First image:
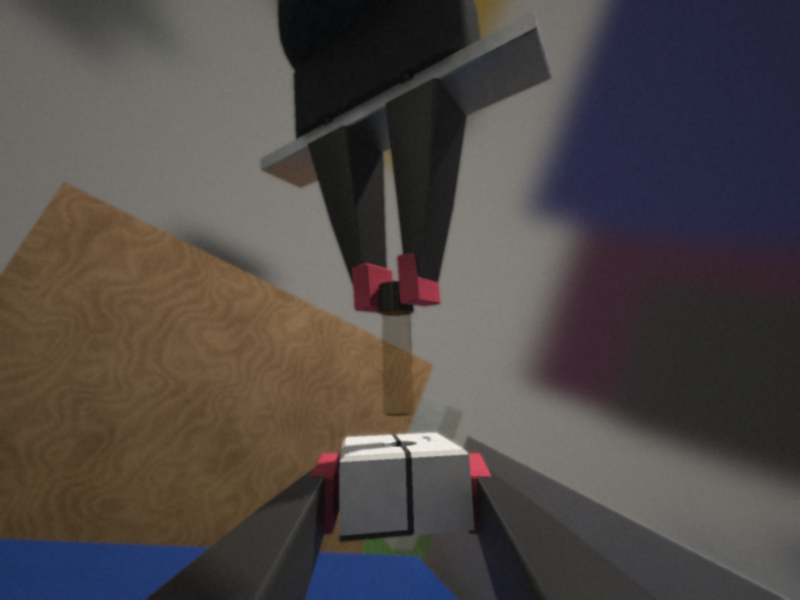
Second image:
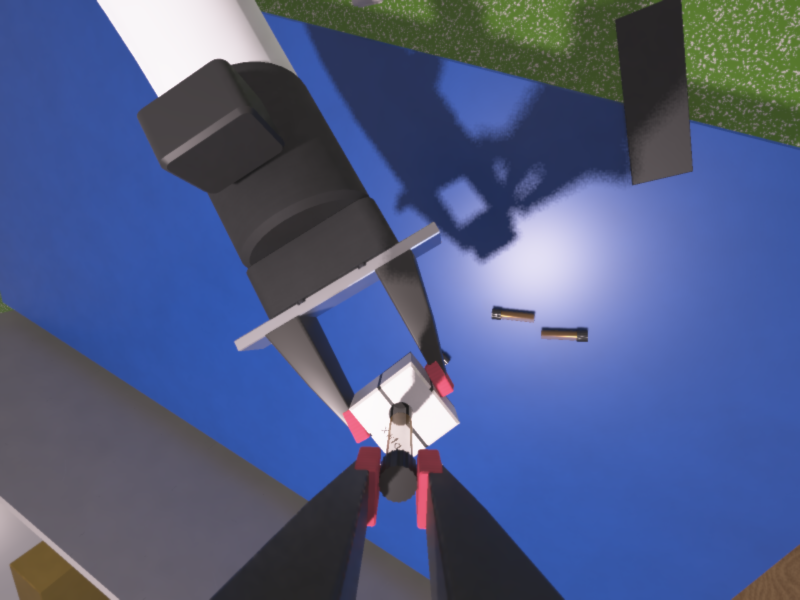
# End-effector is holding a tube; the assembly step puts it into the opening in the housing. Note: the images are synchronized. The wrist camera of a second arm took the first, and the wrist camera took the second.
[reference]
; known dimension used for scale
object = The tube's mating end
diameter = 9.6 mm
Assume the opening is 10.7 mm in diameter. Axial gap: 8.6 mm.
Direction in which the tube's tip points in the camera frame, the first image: [0.02, 0.98, -0.22]
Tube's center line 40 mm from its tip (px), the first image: [395, 292]
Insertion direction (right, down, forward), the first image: [0.03, 0.98, -0.22]
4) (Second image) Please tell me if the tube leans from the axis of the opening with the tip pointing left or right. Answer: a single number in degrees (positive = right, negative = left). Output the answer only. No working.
0.3
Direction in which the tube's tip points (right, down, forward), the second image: [0.02, -0.10, 0.99]
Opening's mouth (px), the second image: [400, 413]
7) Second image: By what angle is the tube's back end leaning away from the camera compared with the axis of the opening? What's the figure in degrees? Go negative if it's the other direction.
0.1
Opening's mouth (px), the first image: [399, 443]
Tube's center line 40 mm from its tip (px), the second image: [398, 479]
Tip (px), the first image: [398, 414]
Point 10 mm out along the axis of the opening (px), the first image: [398, 410]
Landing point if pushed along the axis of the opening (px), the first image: [399, 443]
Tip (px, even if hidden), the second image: [400, 422]
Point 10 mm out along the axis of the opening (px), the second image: [400, 423]
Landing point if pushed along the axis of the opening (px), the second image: [401, 413]
